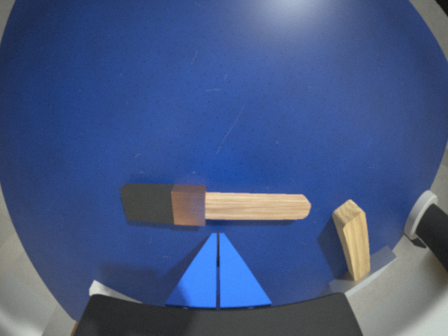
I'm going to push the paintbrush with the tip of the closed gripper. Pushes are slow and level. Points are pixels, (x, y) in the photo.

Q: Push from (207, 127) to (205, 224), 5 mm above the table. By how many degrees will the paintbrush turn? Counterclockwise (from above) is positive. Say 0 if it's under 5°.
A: 22
